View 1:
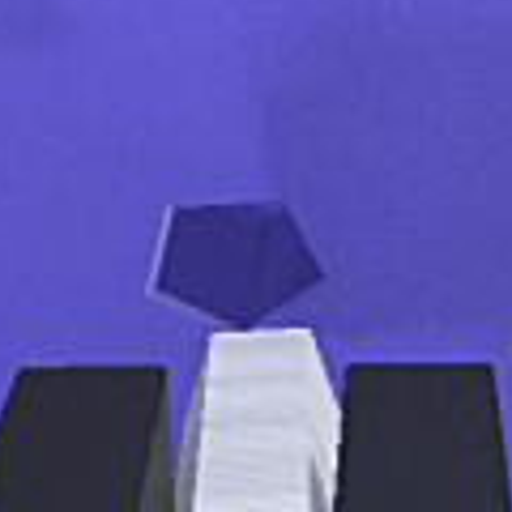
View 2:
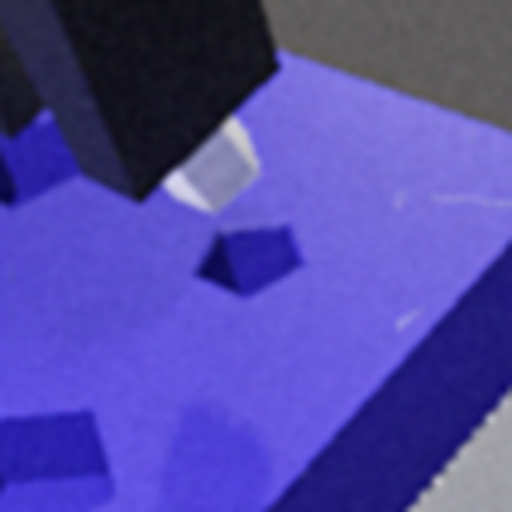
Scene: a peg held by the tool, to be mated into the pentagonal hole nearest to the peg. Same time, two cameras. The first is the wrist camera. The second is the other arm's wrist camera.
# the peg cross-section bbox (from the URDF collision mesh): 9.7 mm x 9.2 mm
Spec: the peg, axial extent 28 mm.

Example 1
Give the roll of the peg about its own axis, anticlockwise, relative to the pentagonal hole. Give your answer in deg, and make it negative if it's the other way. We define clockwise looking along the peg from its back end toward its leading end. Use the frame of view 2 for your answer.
-4
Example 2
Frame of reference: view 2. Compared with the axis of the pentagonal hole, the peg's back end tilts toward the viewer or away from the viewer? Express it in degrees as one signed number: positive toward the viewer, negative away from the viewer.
7
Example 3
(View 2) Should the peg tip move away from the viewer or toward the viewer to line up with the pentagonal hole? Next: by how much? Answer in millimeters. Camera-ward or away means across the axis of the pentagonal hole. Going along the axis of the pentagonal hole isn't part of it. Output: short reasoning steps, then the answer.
View 2: leading end at (218, 172), pentagonal hole at (249, 256)
View 1: leading end at (262, 396), pentagonal hole at (234, 266)
Let g be the gap along the axis, d the offset away from view 2's camera, and s the offset to the right in view 2
s ≈ -0.6 mm
In view 2 it looks 8.9 mm out along the axis: 0.75 g + 0.66 d = 8.9
In view 1 it looks 2.8 mm across the axis (right is positive): 0.9 d - 0.44 s = 2.8
Solving: g = 9.4 mm, d = 2.8 mm
So: toward, 2.8 mm
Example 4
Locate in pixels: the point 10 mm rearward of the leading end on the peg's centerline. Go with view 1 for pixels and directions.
(257, 491)
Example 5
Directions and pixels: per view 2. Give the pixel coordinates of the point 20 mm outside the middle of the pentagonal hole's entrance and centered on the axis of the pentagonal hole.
(203, 104)
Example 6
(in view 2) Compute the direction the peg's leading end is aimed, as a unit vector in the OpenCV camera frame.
[0.33, 0.43, 0.84]
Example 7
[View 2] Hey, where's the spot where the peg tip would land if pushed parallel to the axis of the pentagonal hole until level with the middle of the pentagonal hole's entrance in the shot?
(239, 241)
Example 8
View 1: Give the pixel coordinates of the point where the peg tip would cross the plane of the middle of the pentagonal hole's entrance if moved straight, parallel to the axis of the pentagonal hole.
(275, 280)
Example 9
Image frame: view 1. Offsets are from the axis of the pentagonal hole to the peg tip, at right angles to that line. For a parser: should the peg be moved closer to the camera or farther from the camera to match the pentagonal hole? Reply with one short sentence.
It should be moved closer to the camera.
